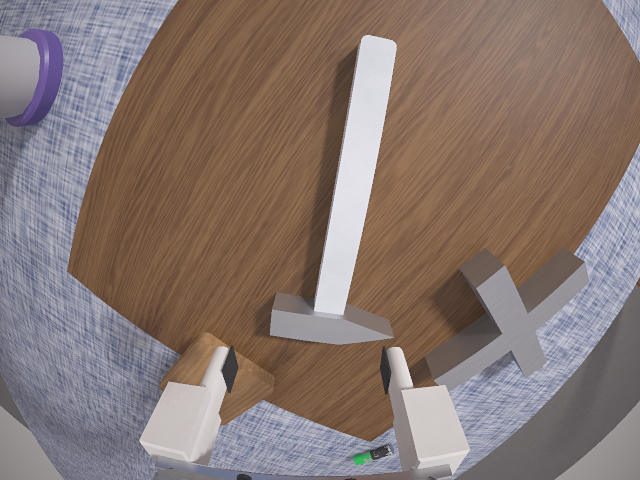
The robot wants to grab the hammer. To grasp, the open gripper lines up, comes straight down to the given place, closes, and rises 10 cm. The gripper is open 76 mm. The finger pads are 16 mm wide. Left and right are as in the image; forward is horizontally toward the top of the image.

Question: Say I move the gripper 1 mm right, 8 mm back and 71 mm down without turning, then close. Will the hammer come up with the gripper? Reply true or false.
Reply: true

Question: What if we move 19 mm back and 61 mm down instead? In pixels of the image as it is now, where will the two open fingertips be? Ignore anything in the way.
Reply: [260, 319] and [365, 319]

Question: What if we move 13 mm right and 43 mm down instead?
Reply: [272, 312] and [390, 310]

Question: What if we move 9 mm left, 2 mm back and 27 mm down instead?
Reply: [232, 327] and [358, 328]

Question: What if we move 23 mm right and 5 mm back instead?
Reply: [280, 366] and [422, 361]
